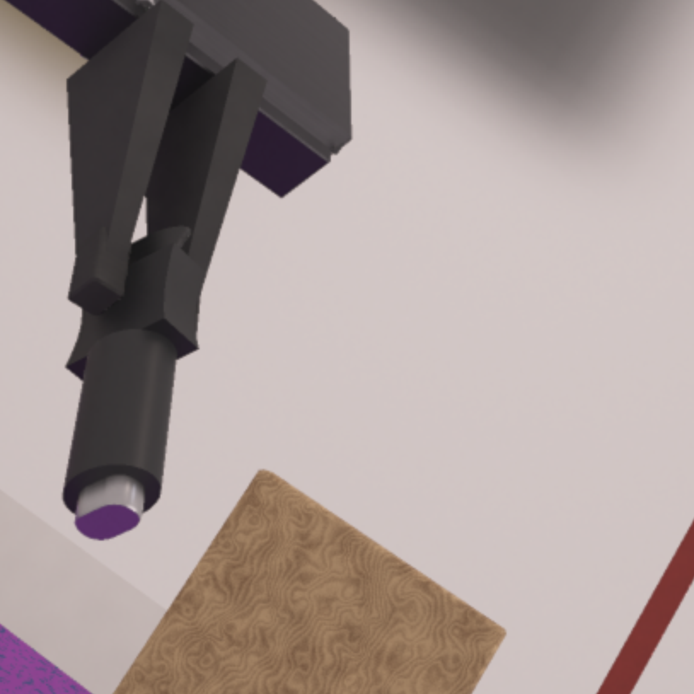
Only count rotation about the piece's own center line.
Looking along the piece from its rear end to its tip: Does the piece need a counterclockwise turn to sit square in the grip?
no

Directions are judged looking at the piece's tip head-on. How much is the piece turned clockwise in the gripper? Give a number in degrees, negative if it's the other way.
+11

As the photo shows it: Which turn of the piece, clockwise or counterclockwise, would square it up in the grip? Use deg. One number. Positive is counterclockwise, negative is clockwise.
+11
